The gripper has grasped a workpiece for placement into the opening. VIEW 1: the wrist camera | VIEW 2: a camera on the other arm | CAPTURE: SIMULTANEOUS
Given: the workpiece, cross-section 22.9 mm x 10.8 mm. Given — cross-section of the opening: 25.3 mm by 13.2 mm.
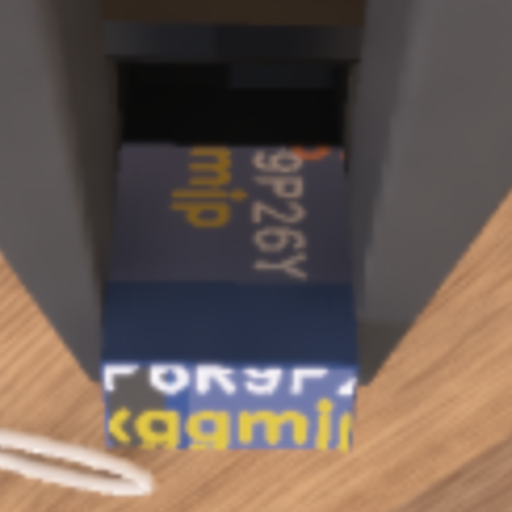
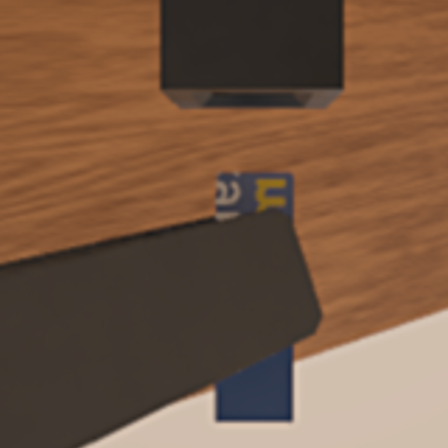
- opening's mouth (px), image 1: [232, 126]
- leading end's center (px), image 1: [232, 188]
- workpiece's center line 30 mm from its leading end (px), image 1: [230, 380]
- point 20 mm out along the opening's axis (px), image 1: [232, 239]
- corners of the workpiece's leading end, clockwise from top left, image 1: [121, 142], [343, 146], [336, 231], [125, 228]
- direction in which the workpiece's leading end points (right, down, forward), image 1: [-0.01, -0.75, 0.66]
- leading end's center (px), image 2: [255, 172]
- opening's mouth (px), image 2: [252, 100]
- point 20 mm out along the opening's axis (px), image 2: [252, 234]
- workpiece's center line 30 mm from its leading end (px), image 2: [254, 377]
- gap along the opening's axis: 11 mm
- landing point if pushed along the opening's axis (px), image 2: [255, 100]
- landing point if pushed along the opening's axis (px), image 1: [232, 130]
